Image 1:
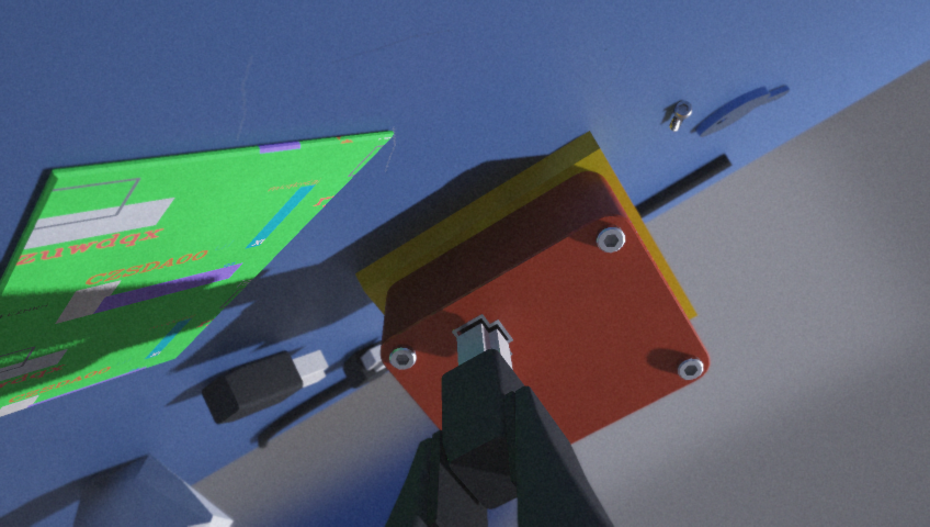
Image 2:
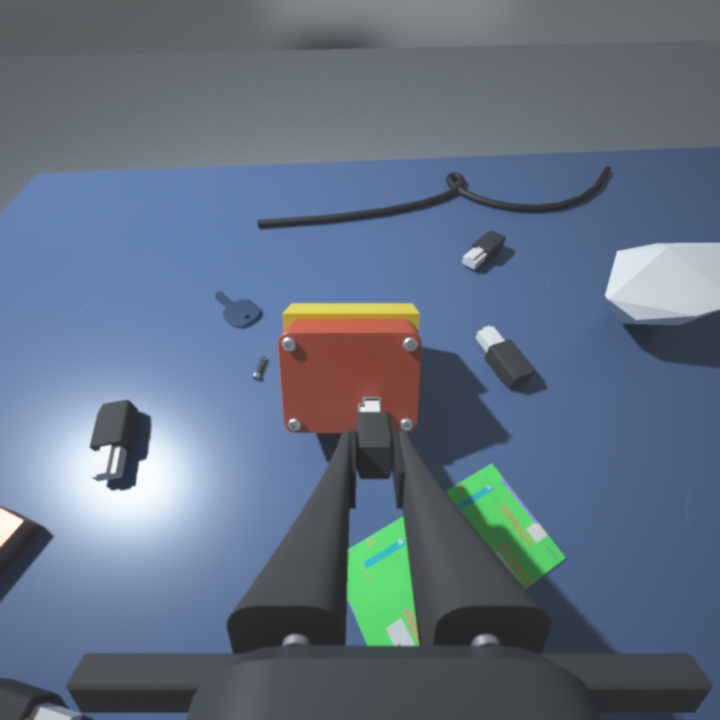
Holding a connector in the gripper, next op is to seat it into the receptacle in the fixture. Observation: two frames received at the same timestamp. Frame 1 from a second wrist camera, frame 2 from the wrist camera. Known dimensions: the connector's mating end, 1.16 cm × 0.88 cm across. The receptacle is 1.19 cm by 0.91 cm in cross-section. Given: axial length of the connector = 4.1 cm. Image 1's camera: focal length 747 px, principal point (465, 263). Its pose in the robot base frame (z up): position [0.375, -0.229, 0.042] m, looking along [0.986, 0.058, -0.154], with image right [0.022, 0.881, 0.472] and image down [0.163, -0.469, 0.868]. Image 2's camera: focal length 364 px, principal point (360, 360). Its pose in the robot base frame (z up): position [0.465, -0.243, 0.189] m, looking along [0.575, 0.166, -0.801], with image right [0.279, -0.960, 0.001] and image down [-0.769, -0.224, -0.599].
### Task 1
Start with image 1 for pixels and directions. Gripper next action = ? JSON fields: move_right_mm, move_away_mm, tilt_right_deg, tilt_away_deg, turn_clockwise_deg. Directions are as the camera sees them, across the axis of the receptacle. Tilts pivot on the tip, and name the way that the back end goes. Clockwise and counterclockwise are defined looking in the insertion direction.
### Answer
{"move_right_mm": 0.1, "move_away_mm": 0.1, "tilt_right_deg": 0, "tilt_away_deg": 0, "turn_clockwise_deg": 0}
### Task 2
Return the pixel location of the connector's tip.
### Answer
(482, 347)
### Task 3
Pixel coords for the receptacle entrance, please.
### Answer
(482, 343)
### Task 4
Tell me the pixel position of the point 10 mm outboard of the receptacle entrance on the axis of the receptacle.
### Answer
(485, 368)
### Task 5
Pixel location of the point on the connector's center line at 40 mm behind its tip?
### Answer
(495, 469)
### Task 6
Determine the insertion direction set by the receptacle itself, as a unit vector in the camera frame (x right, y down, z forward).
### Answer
[-0.04, -0.46, 0.89]
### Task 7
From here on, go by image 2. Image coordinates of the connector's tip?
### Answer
(371, 411)
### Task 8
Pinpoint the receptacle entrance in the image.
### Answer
(371, 409)
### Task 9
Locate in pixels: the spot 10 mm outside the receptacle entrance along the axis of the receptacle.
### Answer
(372, 419)
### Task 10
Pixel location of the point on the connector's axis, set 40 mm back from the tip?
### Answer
(374, 461)
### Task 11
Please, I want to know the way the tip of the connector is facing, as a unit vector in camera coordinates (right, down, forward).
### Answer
[0.00, -0.34, 0.94]
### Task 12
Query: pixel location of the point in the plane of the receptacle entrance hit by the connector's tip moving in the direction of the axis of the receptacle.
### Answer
(371, 409)
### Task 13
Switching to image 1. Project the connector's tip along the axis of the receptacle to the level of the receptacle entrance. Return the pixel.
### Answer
(482, 342)
